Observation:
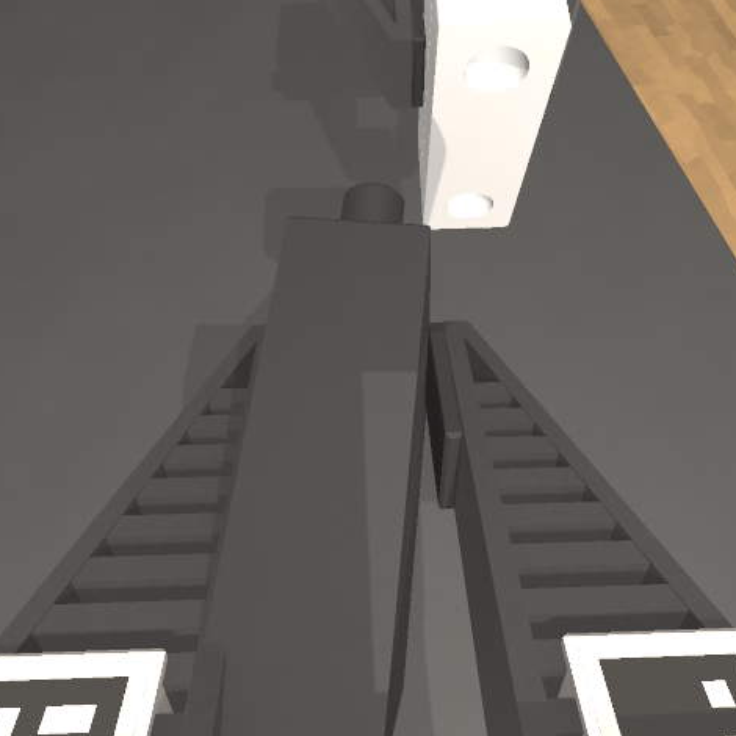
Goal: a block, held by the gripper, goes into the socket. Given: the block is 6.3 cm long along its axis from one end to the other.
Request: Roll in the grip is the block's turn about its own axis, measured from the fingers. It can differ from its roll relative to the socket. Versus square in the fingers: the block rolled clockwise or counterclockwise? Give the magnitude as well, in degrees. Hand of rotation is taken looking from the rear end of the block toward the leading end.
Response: Counterclockwise, 5°

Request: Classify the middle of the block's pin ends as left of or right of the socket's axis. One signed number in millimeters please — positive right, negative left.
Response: -17.4

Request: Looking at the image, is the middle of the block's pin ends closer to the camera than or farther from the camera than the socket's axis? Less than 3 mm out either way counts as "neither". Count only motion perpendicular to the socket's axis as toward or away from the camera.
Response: neither

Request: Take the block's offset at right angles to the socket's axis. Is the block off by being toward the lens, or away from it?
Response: Away from the lens, 0.7 mm.

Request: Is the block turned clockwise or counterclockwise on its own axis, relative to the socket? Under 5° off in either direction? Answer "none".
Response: none

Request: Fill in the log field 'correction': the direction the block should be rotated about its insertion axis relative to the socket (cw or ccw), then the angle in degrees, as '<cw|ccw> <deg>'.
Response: cw 3

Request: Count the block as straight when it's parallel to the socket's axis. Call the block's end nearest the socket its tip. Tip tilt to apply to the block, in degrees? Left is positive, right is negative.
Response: +8°

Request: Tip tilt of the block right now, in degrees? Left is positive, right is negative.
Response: -8°
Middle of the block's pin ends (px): [383, 258]
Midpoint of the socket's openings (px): [481, 148]
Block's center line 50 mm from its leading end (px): [341, 602]
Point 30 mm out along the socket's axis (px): [498, 310]
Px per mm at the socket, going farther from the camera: 3.5
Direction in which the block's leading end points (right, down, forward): [0.11, -0.90, 0.41]
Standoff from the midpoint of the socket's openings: 19.5 mm
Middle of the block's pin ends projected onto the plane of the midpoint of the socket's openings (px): [380, 159]
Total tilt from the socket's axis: 8°
